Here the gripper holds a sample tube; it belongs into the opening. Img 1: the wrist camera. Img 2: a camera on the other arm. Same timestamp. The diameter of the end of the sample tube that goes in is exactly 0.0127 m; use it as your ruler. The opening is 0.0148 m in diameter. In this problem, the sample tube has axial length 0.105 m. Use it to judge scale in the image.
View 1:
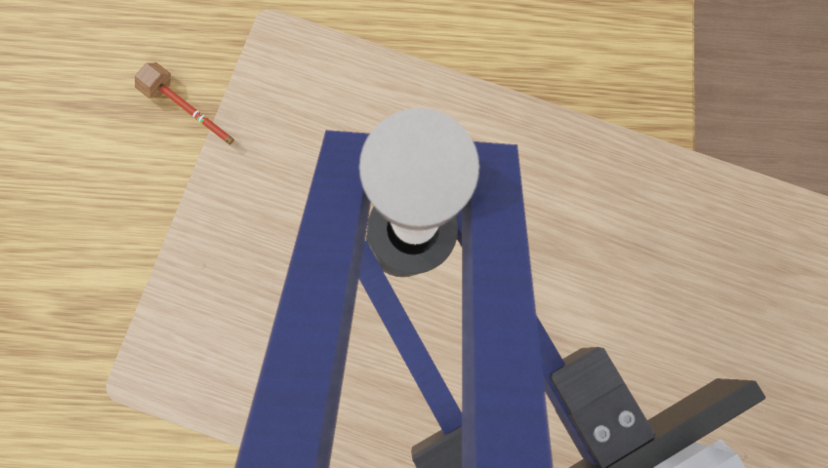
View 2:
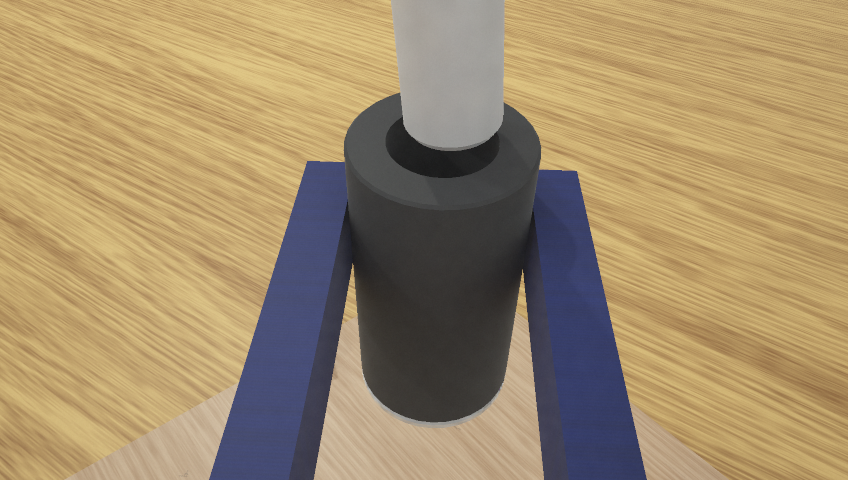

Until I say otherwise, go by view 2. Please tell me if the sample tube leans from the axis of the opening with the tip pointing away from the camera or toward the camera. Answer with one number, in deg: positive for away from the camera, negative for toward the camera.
-0.4
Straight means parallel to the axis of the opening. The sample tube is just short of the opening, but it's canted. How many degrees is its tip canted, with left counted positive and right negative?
-4.6°
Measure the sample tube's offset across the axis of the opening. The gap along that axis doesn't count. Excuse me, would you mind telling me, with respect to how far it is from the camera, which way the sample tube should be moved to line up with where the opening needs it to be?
Nearer the camera
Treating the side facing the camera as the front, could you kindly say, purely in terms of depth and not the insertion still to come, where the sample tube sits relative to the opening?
Behind it
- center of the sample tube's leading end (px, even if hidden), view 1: (415, 221)
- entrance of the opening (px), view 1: (413, 228)
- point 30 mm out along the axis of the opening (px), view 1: (422, 217)
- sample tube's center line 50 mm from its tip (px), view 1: (416, 205)
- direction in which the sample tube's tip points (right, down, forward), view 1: [0.00, 0.05, 1.00]
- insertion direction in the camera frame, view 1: [-0.08, 0.08, 0.99]
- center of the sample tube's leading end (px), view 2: (453, 123)
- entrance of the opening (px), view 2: (442, 140)
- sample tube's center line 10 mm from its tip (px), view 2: (450, 54)
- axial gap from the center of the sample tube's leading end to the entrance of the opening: 1.7 mm
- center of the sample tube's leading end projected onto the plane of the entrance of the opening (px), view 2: (452, 134)
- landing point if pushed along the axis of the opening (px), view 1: (414, 221)
